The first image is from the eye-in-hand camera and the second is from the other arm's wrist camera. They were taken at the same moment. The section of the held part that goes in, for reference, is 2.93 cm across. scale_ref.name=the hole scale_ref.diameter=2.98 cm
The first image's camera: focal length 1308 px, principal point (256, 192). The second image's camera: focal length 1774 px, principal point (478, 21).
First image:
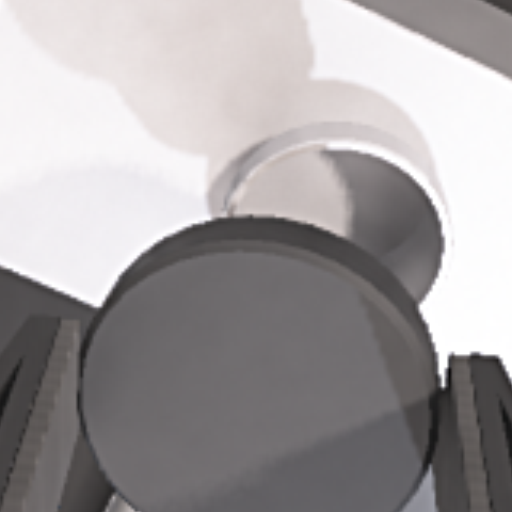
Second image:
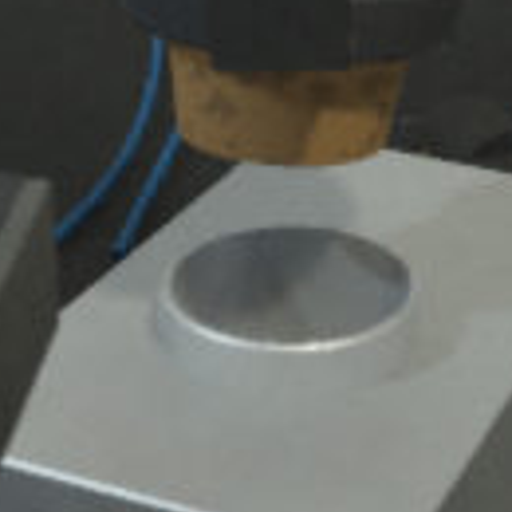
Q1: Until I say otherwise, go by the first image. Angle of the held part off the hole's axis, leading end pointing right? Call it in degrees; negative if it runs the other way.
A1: 6
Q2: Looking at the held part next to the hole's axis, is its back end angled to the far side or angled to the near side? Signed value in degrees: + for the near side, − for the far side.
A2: 3
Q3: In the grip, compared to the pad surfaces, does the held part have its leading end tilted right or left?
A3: Right
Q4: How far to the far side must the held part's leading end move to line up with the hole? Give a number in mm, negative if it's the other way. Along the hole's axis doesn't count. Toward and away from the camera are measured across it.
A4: -1.6
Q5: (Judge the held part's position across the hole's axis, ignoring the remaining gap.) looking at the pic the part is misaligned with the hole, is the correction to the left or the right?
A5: to the right
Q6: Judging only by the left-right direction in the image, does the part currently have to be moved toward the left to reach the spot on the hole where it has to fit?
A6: No
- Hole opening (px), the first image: (335, 248)
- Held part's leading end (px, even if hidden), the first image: (280, 319)
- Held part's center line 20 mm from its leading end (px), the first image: (256, 399)
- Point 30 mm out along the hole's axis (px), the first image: (337, 366)
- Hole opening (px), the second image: (292, 280)
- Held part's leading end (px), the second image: (282, 133)
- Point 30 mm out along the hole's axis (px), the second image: (297, 56)
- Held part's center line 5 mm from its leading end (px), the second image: (285, 94)
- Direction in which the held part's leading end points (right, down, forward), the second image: [-0.10, 0.97, 0.23]
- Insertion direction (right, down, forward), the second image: [-0.06, 0.94, 0.34]
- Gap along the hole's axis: 16.9 mm
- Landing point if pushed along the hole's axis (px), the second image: (279, 254)
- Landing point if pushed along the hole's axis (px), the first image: (284, 256)
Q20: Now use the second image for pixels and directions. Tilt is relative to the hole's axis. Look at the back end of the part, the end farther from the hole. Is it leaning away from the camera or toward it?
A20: Away
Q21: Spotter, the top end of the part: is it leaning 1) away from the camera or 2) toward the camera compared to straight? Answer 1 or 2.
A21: 1
